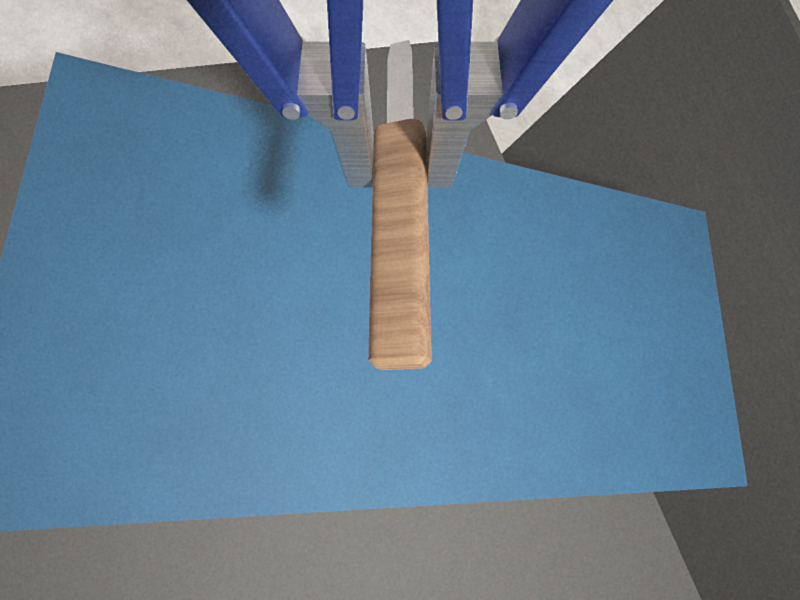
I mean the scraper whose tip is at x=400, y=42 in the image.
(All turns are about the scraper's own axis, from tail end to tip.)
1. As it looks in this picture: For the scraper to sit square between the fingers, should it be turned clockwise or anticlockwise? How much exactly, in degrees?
15.1° clockwise
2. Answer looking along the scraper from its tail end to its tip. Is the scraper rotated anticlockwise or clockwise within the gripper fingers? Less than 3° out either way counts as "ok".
Anticlockwise
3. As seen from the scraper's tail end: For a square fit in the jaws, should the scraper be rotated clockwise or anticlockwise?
Clockwise
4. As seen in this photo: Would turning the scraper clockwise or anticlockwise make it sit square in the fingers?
Clockwise
